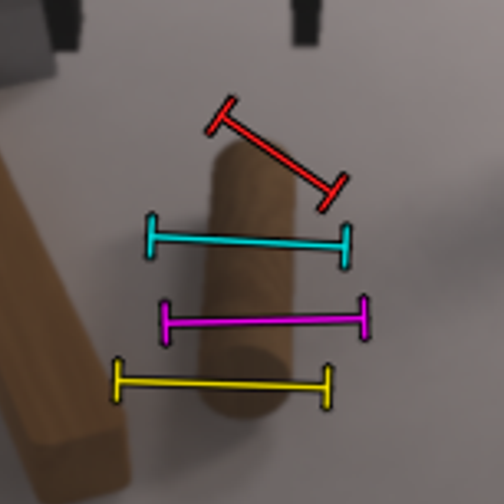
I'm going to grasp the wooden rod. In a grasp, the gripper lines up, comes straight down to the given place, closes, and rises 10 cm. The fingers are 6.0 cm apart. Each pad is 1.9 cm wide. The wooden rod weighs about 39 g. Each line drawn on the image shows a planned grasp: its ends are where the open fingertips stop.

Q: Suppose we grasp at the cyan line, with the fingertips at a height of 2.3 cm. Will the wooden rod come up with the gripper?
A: No.
